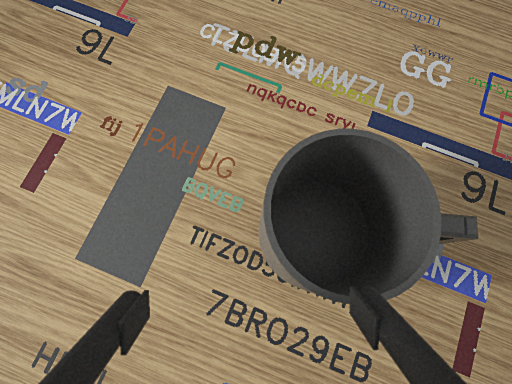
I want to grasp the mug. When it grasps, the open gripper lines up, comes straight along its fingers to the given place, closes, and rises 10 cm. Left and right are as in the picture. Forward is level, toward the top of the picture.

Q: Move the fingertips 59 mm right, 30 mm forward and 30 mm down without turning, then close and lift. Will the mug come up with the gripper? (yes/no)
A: no

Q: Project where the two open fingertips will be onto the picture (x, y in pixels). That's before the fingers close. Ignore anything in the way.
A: (282, 237) and (437, 235)

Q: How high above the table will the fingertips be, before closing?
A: 74 mm
